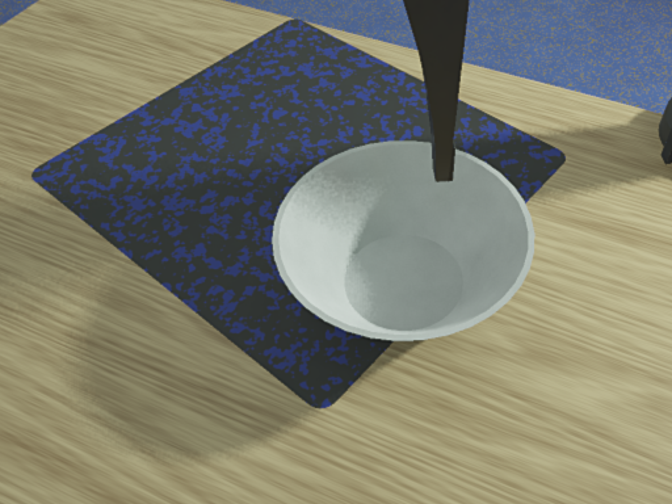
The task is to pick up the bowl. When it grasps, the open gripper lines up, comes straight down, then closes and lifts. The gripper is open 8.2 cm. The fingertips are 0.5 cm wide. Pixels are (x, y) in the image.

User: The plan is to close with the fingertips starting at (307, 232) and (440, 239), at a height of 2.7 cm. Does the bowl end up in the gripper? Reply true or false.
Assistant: false
